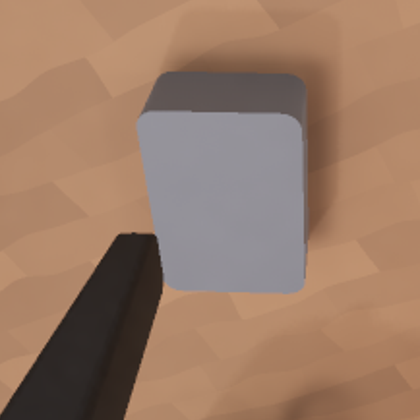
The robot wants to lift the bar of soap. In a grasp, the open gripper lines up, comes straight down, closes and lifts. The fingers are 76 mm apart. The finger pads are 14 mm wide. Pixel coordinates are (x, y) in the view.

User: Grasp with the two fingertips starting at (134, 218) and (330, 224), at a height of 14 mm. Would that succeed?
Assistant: Yes
